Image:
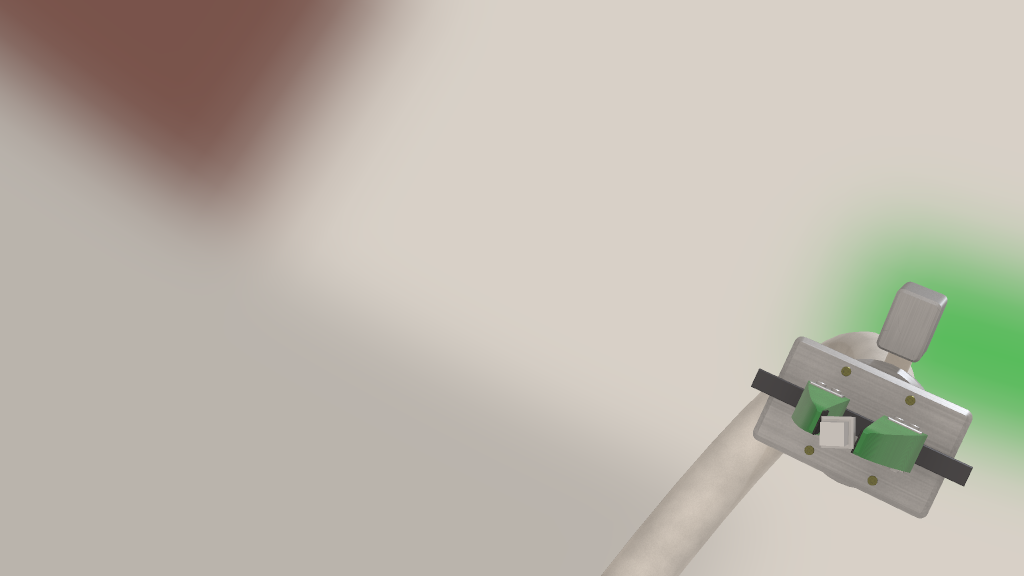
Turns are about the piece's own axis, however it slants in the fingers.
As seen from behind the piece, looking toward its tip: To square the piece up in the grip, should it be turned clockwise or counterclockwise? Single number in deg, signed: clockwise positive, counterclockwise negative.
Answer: -24
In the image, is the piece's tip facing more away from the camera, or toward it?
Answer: Toward
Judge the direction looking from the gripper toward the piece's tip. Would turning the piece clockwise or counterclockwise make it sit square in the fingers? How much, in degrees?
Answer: 24 degrees counterclockwise
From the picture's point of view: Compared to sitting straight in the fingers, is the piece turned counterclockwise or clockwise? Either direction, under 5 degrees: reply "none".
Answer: Counterclockwise
